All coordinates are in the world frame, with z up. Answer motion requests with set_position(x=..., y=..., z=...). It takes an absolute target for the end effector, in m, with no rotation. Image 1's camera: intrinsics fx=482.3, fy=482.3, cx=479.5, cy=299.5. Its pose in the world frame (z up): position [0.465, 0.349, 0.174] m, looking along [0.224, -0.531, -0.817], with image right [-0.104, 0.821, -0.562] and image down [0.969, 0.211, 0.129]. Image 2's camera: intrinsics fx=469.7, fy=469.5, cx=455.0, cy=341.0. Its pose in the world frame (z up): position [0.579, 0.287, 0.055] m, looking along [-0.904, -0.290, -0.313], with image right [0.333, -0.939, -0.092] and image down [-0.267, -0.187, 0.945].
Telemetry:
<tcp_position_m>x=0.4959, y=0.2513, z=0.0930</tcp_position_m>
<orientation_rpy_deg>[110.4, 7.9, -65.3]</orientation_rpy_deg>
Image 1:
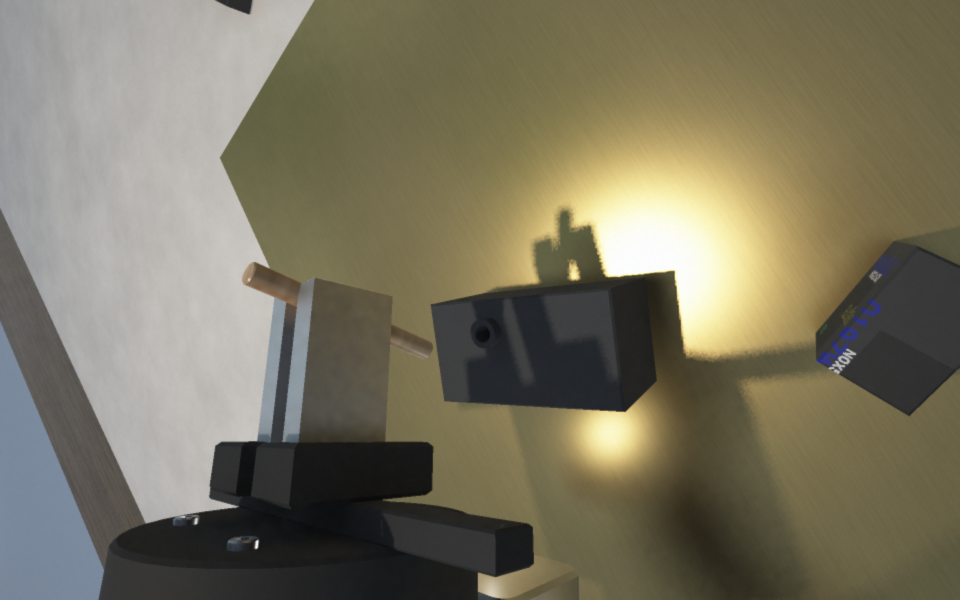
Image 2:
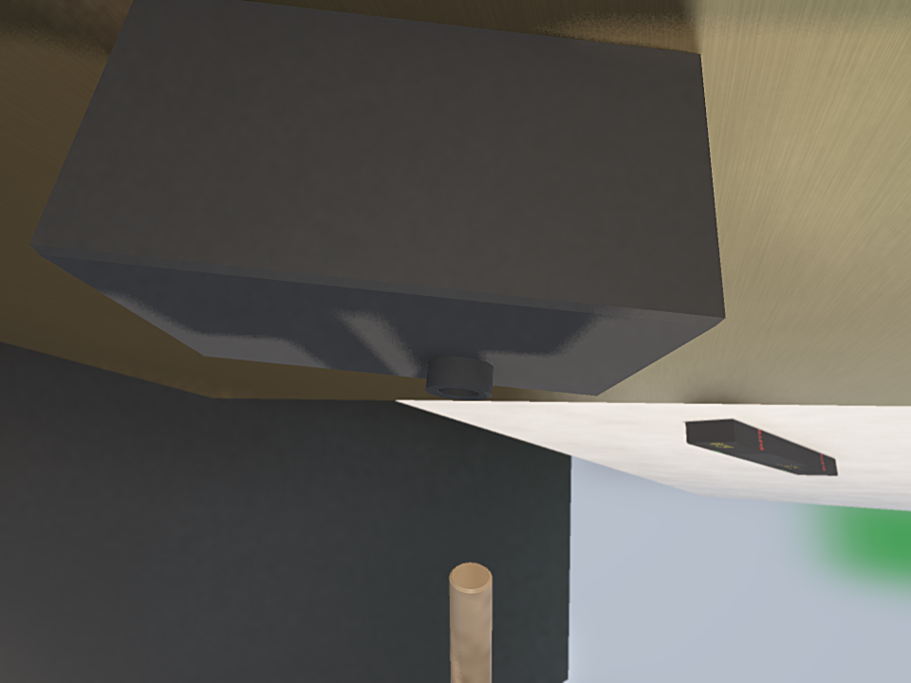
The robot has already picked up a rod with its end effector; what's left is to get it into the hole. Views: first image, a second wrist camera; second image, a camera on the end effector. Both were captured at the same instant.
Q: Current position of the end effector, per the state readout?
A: x=0.4959, y=0.2513, z=0.0930
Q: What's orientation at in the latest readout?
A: [110.4, 7.9, -65.3]
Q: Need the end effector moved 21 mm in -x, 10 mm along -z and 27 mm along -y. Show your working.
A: Now at x=0.4959, y=0.2513, z=0.0930
Move by x=-0.0210, y=-0.0270, z=-0.0100
x: 0.4959 - 0.0210 = 0.4749
y: 0.2513 - 0.0270 = 0.2243
z: 0.0930 - 0.0100 = 0.0830
Final answer: set_position(x=0.4749, y=0.2243, z=0.0830)
